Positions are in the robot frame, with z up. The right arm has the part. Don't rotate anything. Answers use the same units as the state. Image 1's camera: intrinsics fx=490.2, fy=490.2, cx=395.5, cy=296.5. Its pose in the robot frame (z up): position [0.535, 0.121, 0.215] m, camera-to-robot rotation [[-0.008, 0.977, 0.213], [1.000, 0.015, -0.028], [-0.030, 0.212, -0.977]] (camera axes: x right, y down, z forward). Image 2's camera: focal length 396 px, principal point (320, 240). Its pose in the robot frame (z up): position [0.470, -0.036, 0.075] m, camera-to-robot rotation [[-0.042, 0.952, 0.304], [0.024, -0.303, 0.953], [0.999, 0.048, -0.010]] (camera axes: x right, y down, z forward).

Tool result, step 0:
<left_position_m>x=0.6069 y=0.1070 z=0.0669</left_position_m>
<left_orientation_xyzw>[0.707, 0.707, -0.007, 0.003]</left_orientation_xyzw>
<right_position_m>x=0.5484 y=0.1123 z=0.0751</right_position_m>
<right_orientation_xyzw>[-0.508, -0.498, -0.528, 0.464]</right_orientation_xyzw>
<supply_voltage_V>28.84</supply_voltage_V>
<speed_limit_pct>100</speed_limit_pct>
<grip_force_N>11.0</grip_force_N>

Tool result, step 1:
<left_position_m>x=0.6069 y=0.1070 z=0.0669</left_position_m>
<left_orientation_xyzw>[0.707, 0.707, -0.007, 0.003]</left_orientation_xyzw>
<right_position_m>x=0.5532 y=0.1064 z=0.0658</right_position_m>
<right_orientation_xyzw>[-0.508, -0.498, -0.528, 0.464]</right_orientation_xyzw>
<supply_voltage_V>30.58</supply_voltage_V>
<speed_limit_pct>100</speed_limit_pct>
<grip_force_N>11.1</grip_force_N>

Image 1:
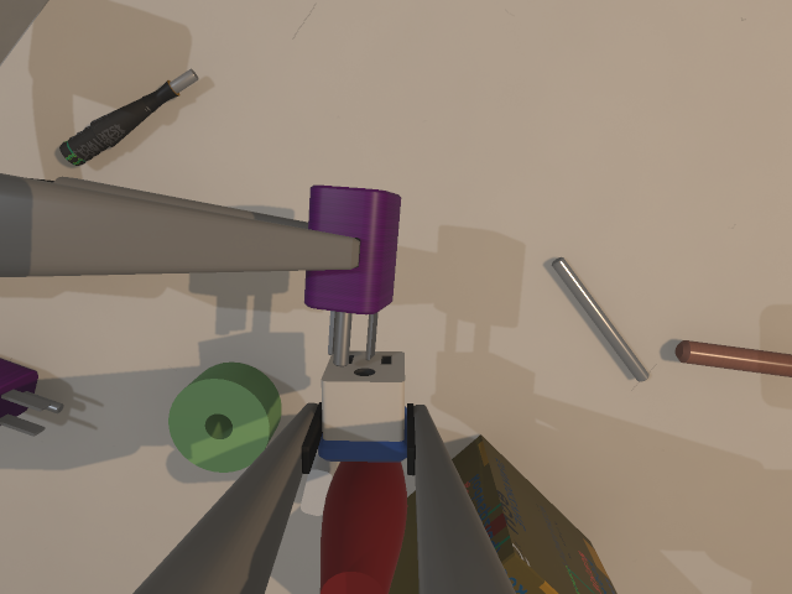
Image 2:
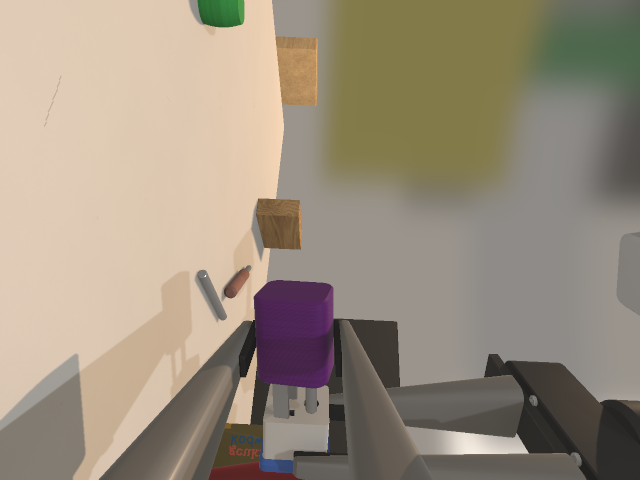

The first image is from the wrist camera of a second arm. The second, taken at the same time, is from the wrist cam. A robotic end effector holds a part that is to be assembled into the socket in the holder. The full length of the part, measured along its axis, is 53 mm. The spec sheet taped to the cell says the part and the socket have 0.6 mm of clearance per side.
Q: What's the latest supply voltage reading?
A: 30.58 V

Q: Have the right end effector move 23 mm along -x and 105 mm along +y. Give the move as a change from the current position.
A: x=-0.0230 y=0.1050 z=0.0000
